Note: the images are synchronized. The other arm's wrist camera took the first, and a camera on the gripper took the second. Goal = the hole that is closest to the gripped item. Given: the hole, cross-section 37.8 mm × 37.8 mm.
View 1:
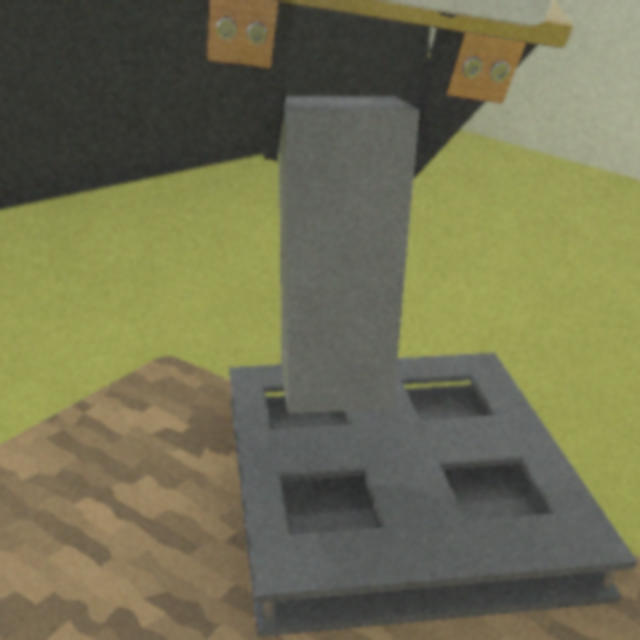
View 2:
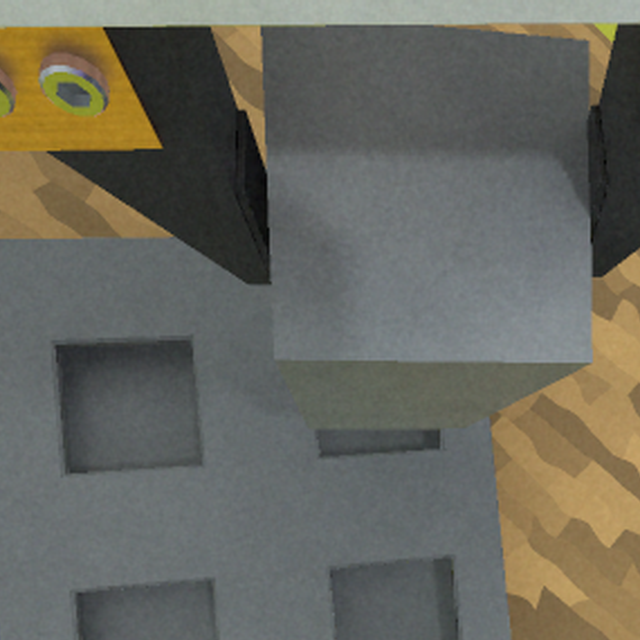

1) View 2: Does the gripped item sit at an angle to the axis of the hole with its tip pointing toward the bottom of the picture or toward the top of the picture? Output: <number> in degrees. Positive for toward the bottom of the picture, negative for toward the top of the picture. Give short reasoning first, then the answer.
Tip at [385, 350]
50 mm back along its center line: [403, 295]
If it were straight, that would be at [400, 262]
The difference has a component of 31.7 px toward the bottom of the picture
At about 5.68 px/mm, that's 31.7 / 5.68 = 5.6 mm
Its top leans asin(5.6 / 50) = 6° that way, so its tip points toward the top of the picture
Final answer: -6
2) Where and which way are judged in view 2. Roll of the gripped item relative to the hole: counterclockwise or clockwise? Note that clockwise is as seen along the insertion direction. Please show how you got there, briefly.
Across its tip, its midline runs from [305, 349] to [462, 351]
Matched to the hole, that would run from [306, 353] to [462, 347]
So it's rolled about 3° clockwise
Final answer: Clockwise
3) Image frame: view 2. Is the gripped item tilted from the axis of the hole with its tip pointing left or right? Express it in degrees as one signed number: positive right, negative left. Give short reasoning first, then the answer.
Tip at [385, 350]
50 mm back along its center line: [403, 295]
If it were straight, that would be at [400, 262]
The difference has a component of 3.0 px right
At about 5.8 px/mm, that's 3.0 / 5.8 = 0.5 mm
Its top leans asin(0.5 / 50) = 1° that way, so its tip points left
Final answer: -1
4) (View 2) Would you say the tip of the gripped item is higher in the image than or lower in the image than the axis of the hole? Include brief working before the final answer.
Tip at [385, 350], hole at [376, 392]
Gap along the axis ≈ 52.3 mm
Pushed straight in, it lands at [376, 401]
Its miss has a component of 9.3 px toward the bottom of the picture
Scale that way ≈ 3.19 px/mm
Offset = 9.3 / 3.19 = 2.9 mm
Final answer: Lower
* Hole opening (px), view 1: [329, 498]
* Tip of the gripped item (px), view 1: [334, 387]
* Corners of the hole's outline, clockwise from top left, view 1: [279, 473], [364, 467], [383, 525], [290, 533]
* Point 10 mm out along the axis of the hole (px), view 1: [330, 480]
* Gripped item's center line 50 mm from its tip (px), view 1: [339, 251]
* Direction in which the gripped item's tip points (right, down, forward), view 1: [0.00, 0.82, 0.57]
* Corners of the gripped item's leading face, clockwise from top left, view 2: [302, 267], [460, 273], [464, 428], [309, 429]
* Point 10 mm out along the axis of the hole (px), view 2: [377, 383]
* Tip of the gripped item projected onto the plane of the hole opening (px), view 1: [328, 494]
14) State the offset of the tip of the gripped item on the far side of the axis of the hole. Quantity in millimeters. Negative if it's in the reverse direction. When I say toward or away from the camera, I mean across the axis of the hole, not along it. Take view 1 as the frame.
2.9
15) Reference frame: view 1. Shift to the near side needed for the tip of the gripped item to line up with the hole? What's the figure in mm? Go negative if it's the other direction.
2.9
